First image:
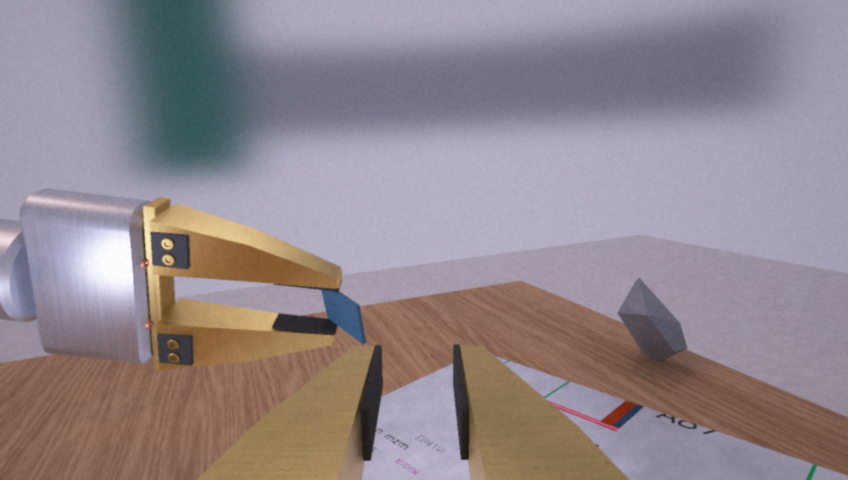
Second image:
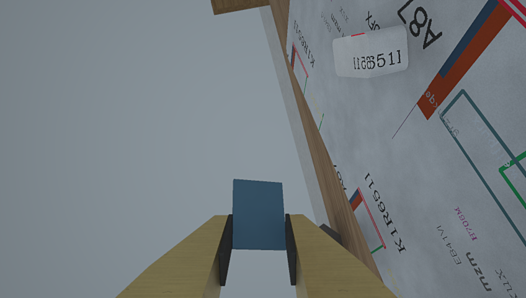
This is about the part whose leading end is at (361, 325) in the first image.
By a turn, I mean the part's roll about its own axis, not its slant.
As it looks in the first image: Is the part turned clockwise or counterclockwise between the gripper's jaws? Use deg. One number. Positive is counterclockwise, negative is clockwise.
15
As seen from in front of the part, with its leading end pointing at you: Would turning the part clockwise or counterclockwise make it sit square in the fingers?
Clockwise
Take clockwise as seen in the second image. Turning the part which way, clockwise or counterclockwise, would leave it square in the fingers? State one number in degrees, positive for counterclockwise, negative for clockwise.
15
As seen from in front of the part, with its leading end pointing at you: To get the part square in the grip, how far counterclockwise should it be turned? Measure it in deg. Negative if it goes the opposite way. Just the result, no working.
-15
